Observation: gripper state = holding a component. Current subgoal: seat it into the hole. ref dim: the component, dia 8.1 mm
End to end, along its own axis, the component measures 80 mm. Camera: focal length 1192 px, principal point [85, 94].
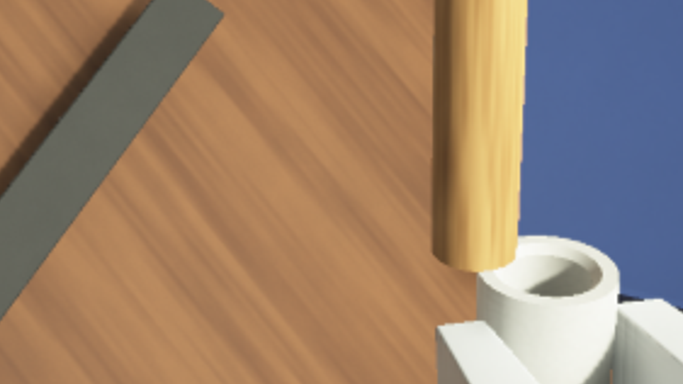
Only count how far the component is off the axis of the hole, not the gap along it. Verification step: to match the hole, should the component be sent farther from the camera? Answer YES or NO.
YES
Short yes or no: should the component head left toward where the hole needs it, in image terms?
No
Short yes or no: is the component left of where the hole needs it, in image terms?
Yes
